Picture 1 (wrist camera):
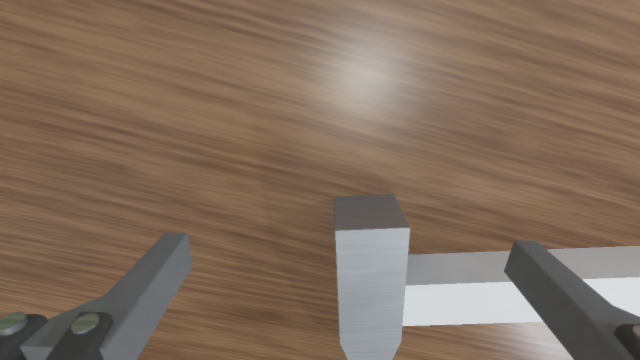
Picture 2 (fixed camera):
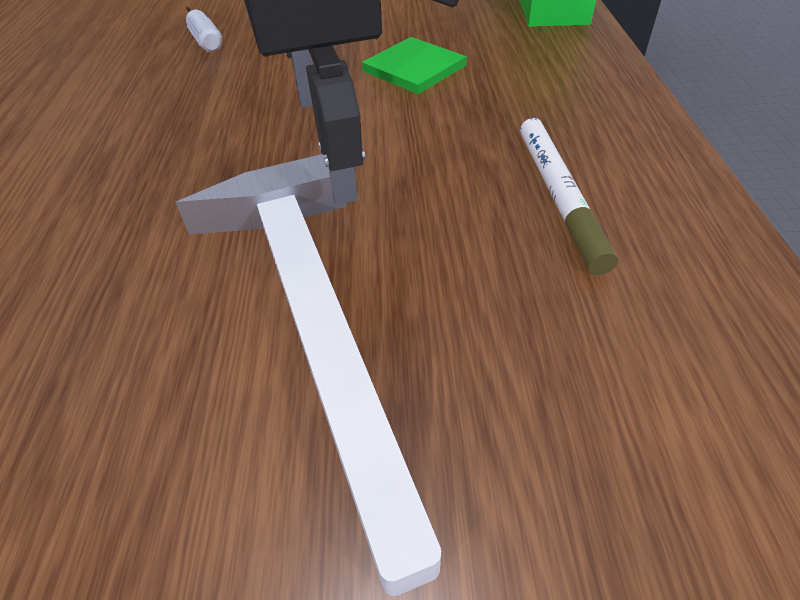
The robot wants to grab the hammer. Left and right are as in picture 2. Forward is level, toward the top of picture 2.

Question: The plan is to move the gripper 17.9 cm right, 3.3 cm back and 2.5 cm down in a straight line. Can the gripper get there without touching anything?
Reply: No.
